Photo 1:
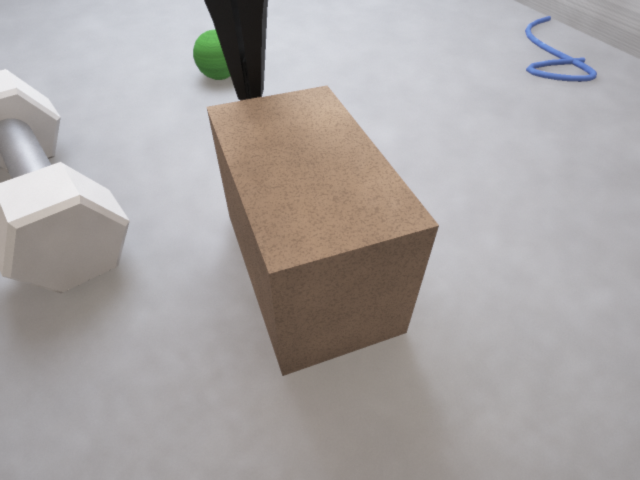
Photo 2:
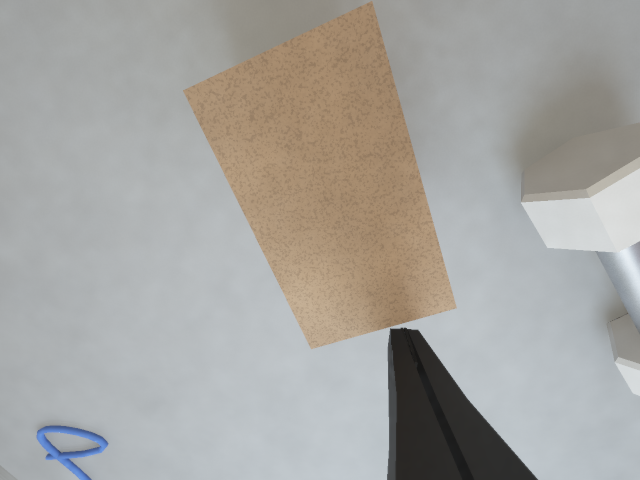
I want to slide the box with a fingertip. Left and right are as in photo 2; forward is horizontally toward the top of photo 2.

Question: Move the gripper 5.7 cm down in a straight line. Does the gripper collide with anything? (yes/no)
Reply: yes
